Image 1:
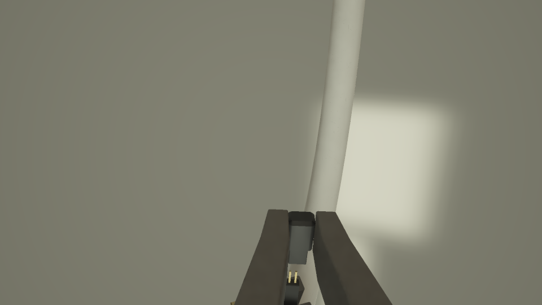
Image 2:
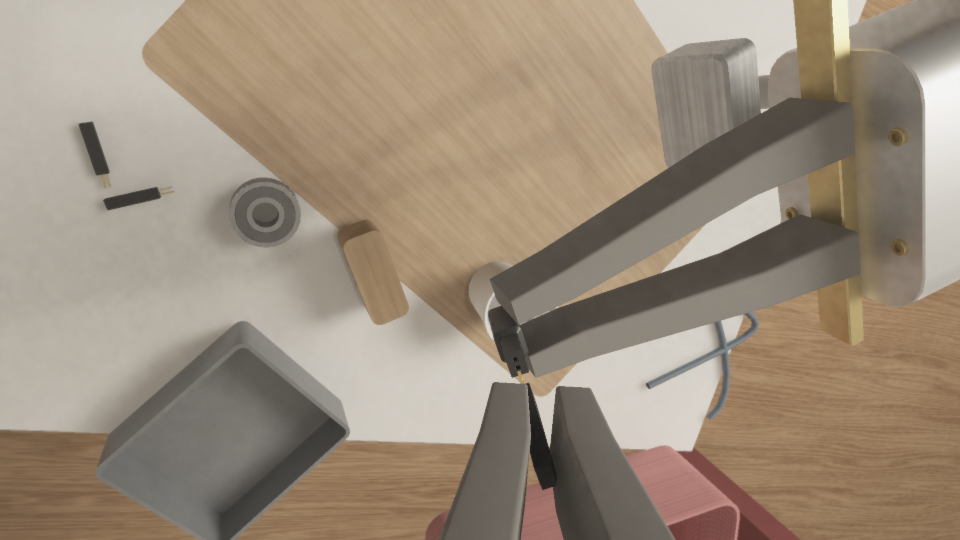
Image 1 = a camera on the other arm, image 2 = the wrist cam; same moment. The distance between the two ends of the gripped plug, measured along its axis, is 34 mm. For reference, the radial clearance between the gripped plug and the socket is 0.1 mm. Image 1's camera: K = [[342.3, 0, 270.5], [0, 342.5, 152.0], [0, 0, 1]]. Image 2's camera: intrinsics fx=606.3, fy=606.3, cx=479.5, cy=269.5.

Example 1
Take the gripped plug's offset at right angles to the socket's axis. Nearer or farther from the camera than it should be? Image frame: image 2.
nearer
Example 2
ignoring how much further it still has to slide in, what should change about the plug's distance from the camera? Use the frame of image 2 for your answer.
make it farther
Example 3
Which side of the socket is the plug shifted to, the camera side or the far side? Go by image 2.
The camera side, 1.1 mm.
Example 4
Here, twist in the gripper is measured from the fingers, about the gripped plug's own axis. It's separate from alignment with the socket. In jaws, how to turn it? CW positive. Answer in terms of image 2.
+21°
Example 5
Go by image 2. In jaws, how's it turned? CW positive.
-21°
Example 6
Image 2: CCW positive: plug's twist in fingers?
+21°
